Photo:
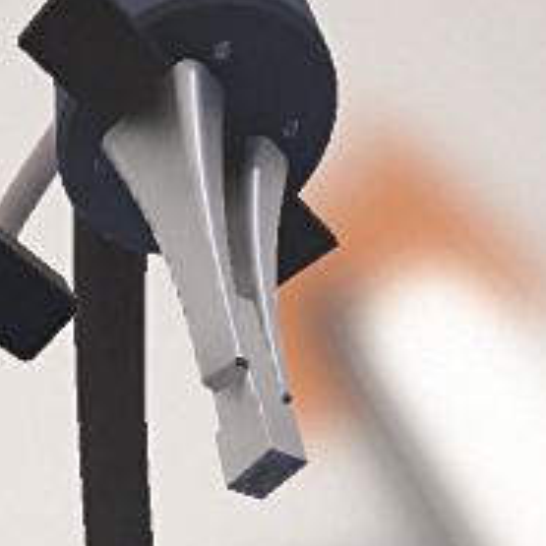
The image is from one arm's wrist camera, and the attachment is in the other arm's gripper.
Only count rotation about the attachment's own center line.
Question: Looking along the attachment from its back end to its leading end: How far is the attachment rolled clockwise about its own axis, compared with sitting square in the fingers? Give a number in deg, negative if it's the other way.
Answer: +16
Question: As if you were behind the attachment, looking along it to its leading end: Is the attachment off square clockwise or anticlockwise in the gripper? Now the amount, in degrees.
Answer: Clockwise, 16 degrees
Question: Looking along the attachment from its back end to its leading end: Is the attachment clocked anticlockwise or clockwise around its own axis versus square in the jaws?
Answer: Clockwise
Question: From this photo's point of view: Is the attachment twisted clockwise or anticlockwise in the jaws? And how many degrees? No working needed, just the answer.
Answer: Anticlockwise, 16 degrees
